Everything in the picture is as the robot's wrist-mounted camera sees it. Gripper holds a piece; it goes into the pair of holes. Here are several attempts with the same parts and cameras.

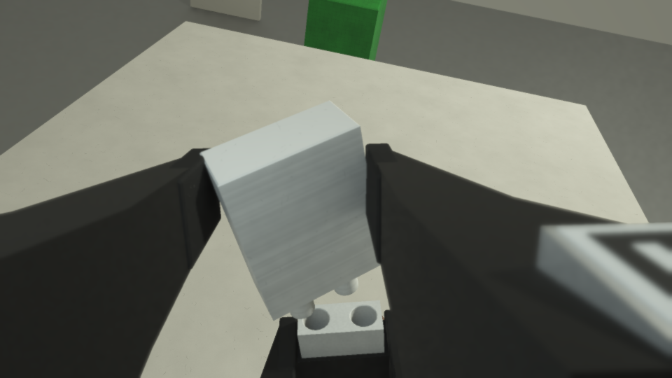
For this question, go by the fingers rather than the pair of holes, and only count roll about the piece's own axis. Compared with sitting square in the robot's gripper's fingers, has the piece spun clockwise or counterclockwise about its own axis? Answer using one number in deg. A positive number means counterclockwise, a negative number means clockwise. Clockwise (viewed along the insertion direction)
26
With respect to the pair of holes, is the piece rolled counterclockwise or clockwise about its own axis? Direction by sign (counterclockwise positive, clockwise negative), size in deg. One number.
25

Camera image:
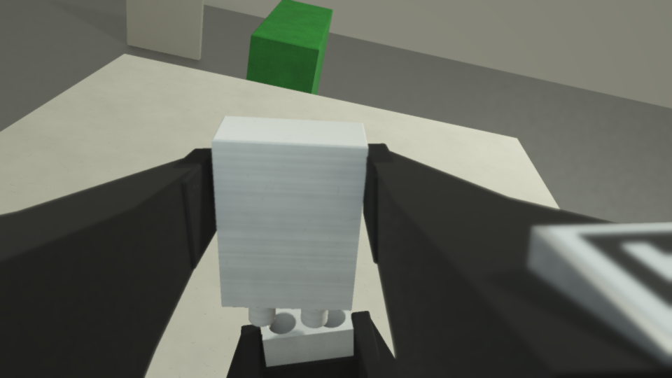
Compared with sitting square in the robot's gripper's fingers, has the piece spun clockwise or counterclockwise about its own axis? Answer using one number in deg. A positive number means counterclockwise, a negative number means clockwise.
0
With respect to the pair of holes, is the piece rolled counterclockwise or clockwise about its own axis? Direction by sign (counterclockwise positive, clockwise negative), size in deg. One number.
-6

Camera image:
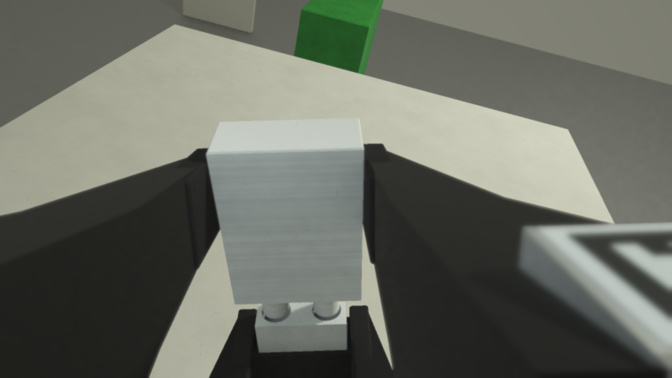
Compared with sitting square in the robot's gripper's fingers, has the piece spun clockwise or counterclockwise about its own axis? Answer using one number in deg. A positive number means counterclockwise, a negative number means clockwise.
0
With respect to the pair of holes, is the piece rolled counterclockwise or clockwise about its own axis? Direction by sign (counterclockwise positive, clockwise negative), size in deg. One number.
0

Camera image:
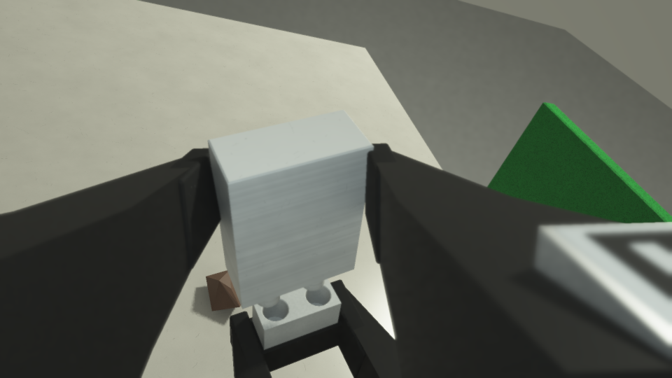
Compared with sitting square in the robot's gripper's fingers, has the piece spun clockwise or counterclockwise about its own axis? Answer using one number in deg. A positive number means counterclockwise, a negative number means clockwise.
24
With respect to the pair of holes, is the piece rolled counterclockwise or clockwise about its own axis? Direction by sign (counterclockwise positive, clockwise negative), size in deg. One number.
0
